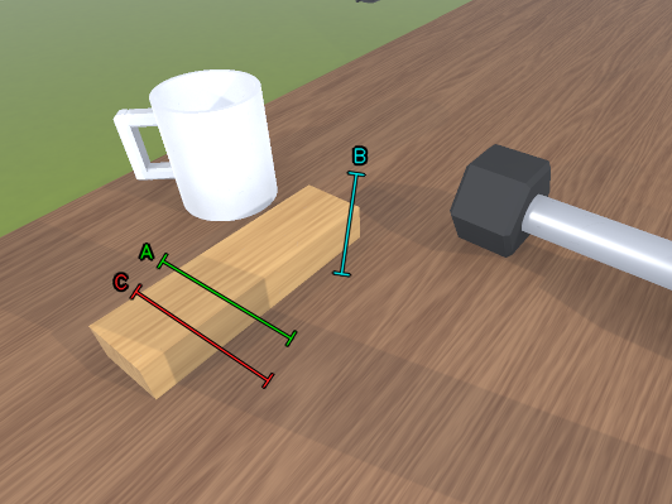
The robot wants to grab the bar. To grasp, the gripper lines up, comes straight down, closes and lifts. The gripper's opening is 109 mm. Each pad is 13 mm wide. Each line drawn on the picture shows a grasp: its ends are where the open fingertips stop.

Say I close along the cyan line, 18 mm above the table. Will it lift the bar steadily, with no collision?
No.
